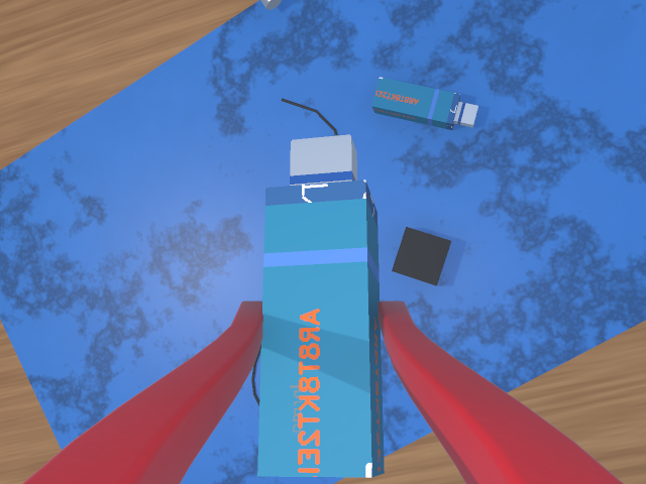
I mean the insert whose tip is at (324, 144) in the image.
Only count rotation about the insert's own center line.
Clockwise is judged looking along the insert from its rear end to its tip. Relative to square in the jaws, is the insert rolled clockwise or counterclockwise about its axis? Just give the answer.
counterclockwise

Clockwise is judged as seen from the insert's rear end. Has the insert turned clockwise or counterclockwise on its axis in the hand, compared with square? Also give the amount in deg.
11° counterclockwise

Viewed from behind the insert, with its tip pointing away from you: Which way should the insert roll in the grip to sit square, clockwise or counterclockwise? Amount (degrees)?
11° clockwise

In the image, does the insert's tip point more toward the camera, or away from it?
away
